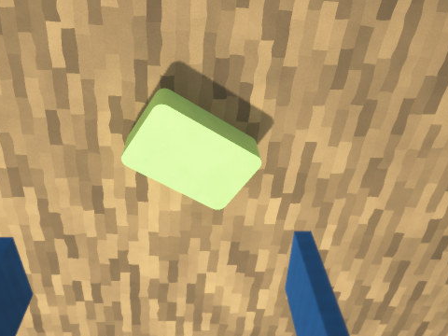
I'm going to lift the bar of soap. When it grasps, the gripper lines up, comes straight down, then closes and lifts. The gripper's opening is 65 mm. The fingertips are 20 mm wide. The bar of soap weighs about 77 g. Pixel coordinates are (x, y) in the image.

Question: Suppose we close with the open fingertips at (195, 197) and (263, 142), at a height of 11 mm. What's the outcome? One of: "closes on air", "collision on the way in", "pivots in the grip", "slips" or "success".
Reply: success
